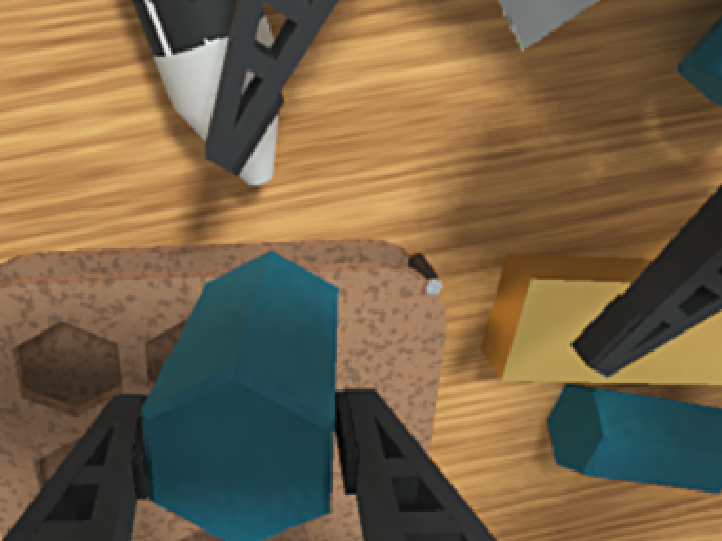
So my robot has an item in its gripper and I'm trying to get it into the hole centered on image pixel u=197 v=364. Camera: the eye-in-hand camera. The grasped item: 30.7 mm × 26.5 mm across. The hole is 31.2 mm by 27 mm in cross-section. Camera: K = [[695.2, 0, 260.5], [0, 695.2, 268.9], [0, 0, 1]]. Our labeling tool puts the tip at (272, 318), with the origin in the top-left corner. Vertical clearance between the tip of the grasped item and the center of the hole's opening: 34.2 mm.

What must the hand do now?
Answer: Swing the item's tail end 12 degrees right and 7 degrees to the far side, pivoting on its tip. Move the item 18.3 mm left and 33.1 mm to the far side. Then slide it straight in.
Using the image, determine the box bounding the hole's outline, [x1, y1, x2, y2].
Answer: [145, 317, 247, 407]
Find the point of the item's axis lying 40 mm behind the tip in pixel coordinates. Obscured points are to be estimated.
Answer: (245, 428)
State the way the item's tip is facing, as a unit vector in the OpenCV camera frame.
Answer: [0.12, -0.35, 0.93]
